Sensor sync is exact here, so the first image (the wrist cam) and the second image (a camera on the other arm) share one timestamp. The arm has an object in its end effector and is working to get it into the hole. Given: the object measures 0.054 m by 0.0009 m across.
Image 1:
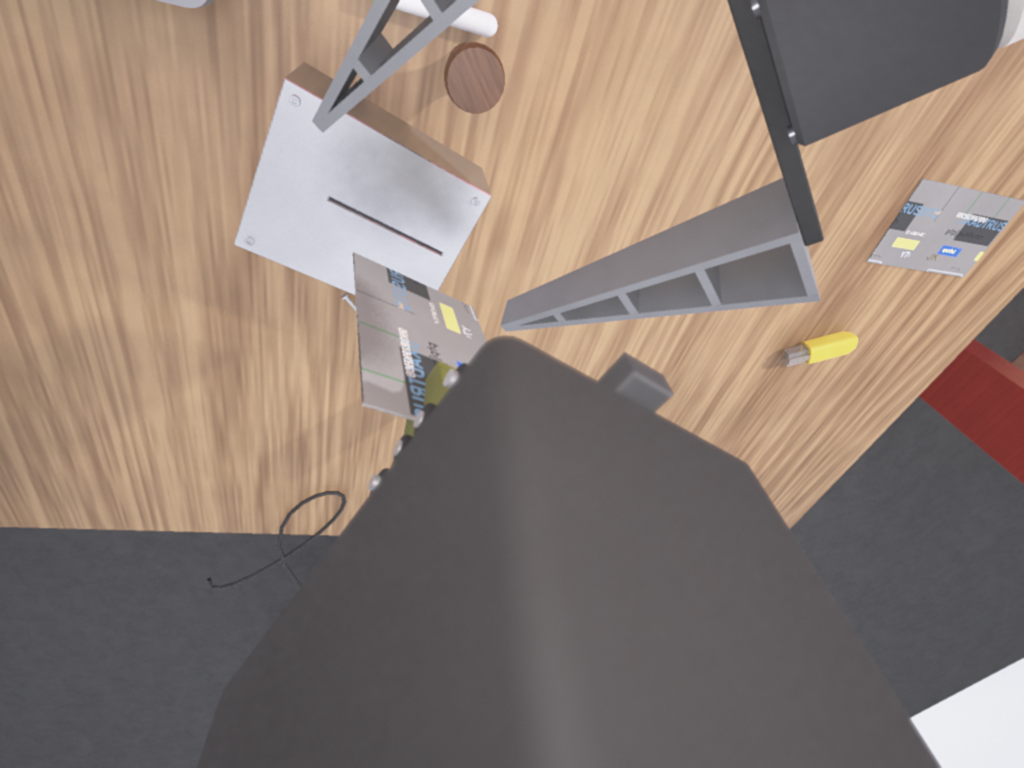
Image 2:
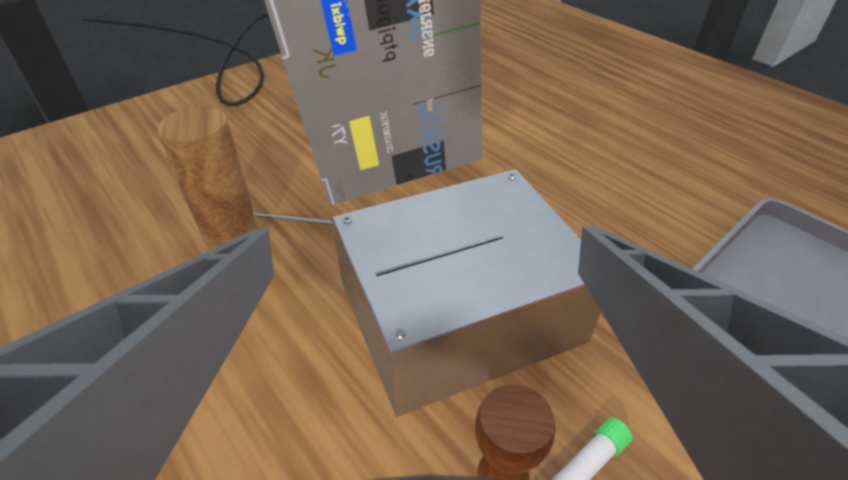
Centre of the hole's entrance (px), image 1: (388, 227)
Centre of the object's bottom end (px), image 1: (417, 282)
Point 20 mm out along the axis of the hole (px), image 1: (386, 246)
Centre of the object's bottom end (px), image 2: (407, 181)
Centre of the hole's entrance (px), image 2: (442, 254)
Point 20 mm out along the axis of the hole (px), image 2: (443, 216)
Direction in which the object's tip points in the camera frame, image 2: [0.08, 0.67, 0.74]
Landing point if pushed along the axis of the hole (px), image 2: (409, 264)
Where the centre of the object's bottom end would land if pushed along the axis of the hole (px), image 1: (416, 241)

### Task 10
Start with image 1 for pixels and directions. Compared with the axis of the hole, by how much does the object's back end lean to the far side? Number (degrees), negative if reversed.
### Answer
+0.5

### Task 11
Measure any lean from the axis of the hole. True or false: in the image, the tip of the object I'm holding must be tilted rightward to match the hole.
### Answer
True

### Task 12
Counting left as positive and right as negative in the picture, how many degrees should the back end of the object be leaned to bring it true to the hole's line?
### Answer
6.7°

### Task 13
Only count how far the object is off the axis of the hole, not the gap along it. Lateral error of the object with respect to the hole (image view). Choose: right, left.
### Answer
Right

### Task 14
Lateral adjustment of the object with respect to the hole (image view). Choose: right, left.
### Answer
Left

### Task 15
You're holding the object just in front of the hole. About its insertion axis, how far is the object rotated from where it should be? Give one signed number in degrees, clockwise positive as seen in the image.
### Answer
+3.1°

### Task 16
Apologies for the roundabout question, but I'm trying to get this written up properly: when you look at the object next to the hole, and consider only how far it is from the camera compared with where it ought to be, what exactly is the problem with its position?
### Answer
It's too far from the camera

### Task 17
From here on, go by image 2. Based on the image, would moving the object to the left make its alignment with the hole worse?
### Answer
Yes

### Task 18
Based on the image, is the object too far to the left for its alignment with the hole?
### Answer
Yes
